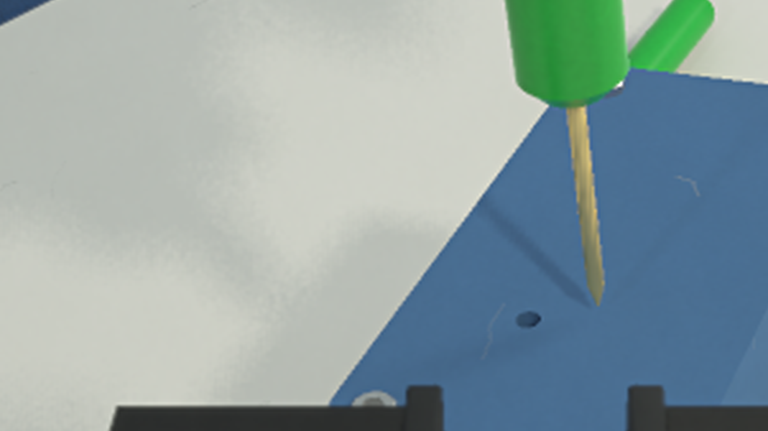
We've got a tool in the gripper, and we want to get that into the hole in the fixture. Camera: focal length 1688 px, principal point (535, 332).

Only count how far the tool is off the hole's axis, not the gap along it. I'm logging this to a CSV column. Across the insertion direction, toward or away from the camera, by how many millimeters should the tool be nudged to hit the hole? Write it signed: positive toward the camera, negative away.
-0.9
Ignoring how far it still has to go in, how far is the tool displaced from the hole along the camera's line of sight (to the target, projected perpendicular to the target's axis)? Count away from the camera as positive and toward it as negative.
-0.9 mm
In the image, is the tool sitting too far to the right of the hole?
Yes
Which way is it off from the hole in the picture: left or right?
Right
